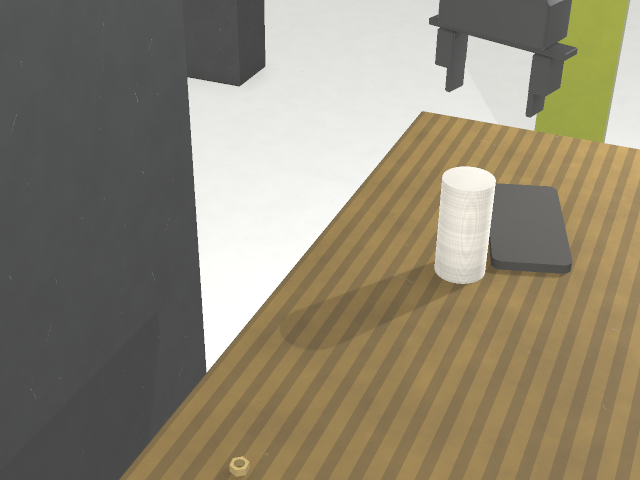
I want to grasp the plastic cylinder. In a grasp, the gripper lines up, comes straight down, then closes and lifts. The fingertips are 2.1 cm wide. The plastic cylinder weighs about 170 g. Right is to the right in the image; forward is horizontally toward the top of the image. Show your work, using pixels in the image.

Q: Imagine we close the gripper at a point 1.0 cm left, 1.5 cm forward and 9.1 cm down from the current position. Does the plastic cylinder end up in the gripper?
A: Open fingertips: (435, 173) and (504, 198)
Their height above the table: 9.2 cm
Way in: clear.
The fingers overlap it by 0.8 cm from their tips.
Width at the pads: 4.8 cm
Once gripped, the pads press on it head-on.
Weight: about 170 g
Center of mass: (464, 225), 0.2 cm horizontally from the middle of where it's gripped
The pads can hold that.
Answer: Yes
